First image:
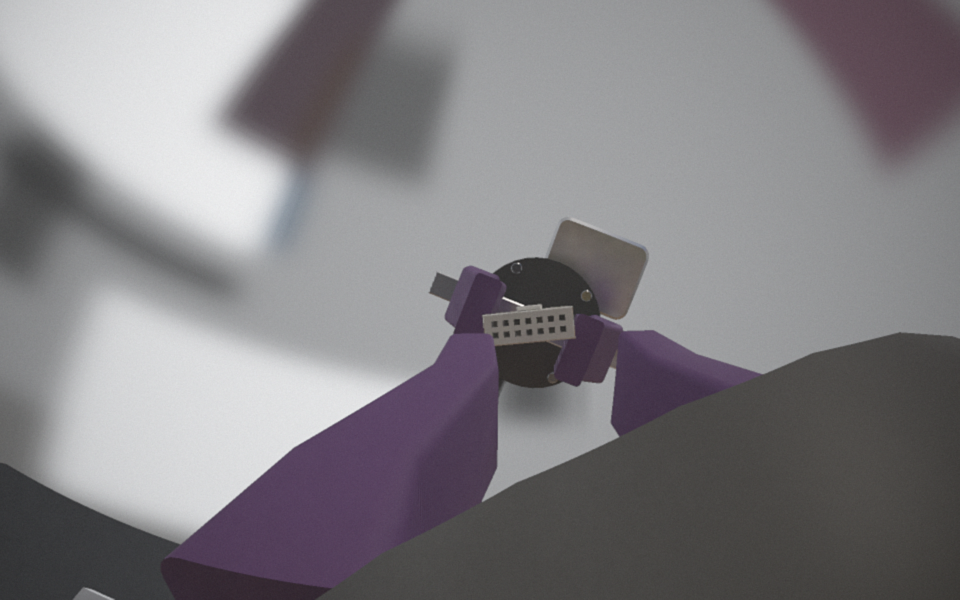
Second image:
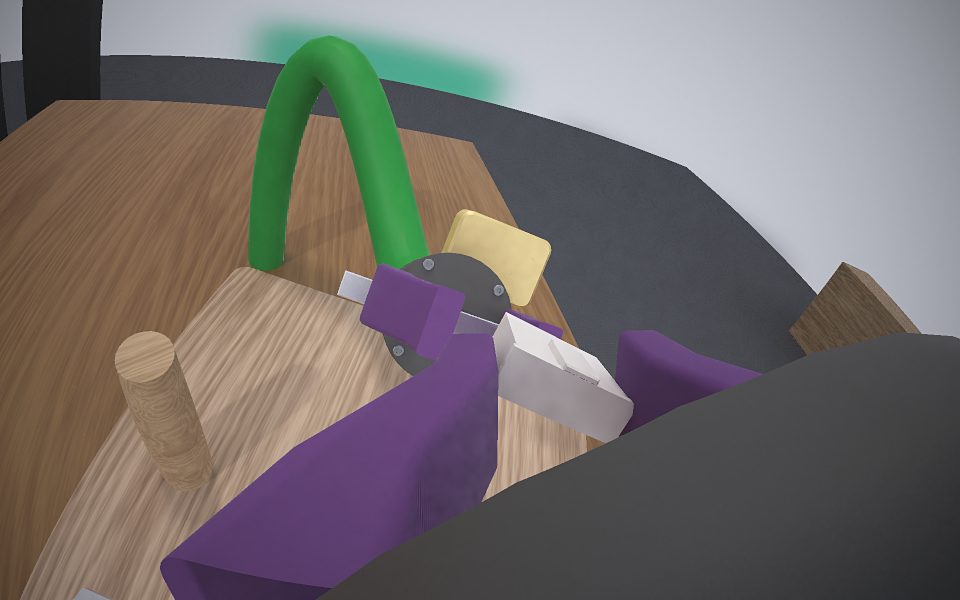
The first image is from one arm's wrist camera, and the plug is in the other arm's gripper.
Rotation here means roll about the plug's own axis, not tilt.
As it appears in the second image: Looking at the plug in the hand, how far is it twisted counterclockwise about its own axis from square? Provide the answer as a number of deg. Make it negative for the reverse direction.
-28
